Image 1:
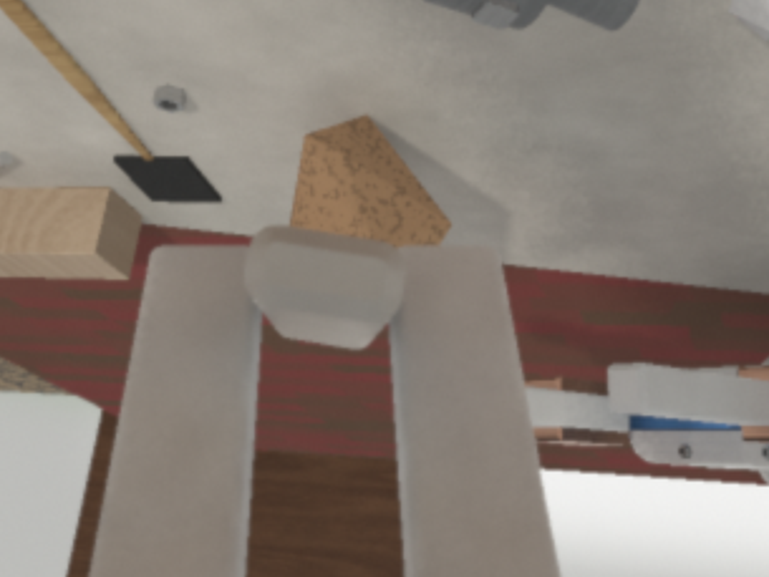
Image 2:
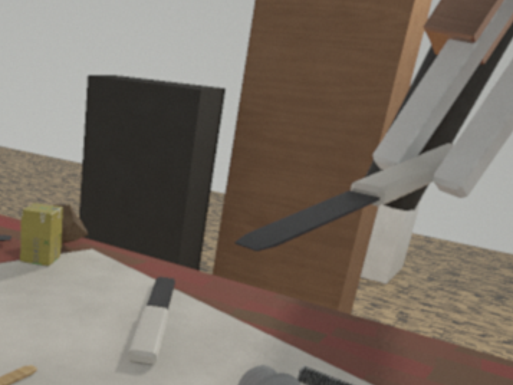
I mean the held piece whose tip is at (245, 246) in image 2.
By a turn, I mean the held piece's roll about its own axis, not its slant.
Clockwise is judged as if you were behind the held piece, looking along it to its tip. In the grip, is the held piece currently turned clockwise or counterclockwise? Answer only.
Clockwise
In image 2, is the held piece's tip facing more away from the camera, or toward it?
Toward
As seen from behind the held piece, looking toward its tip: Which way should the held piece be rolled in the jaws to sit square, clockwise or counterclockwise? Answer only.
Counterclockwise
